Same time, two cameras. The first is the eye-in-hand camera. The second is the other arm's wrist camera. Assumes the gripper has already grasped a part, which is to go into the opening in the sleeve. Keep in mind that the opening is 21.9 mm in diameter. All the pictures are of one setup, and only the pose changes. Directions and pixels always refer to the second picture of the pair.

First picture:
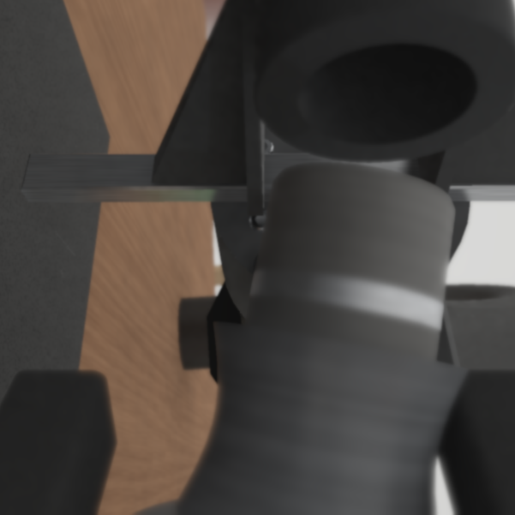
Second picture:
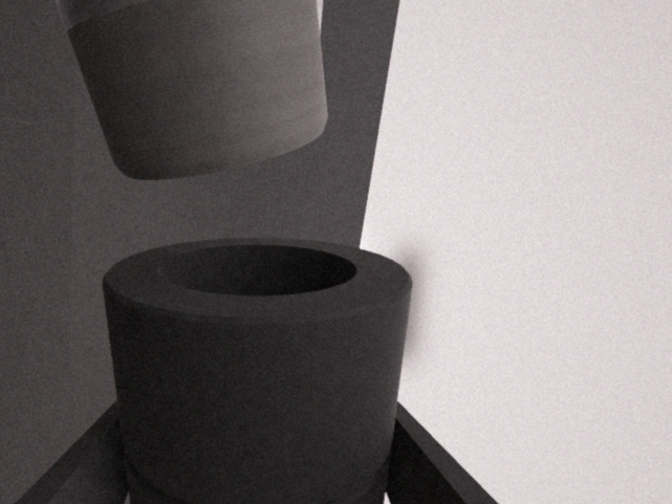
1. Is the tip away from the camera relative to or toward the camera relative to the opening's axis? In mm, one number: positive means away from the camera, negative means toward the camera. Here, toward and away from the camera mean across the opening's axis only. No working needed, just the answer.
-1
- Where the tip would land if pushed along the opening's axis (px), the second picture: [225, 266]

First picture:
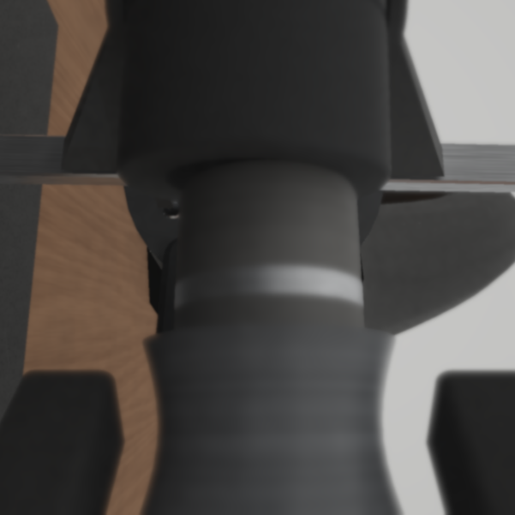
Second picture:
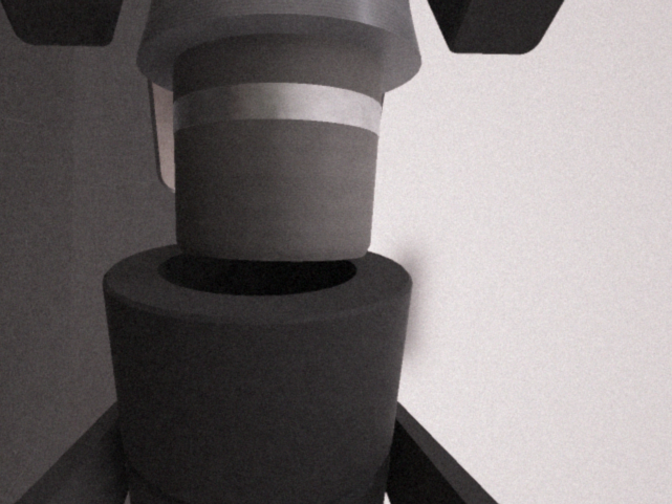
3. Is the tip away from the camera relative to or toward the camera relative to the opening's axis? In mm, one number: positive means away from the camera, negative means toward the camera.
1
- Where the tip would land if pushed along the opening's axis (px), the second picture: [272, 263]

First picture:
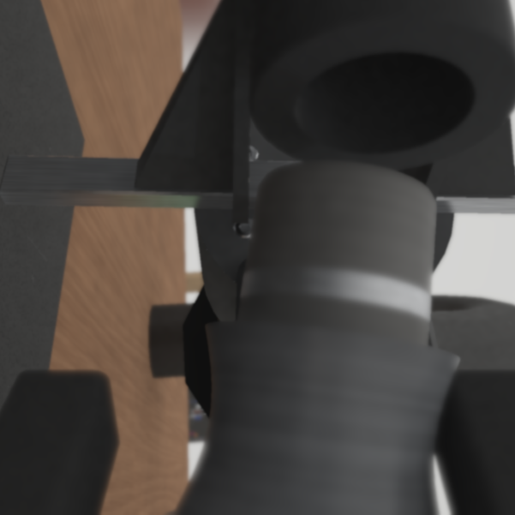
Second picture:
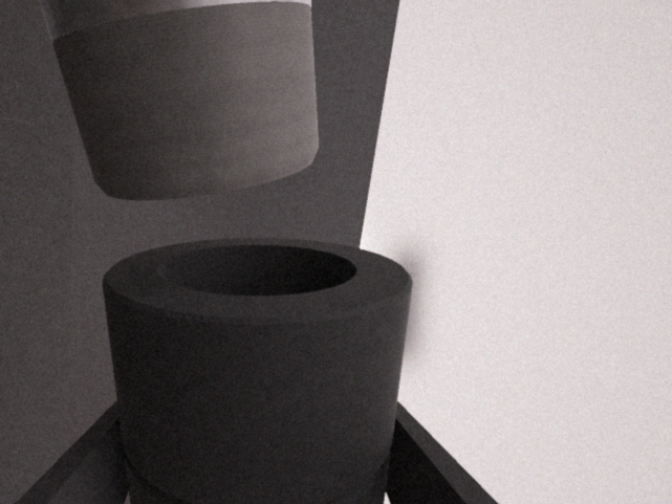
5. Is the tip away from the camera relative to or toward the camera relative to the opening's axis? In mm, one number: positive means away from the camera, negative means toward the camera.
-3
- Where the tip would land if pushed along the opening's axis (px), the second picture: [213, 272]
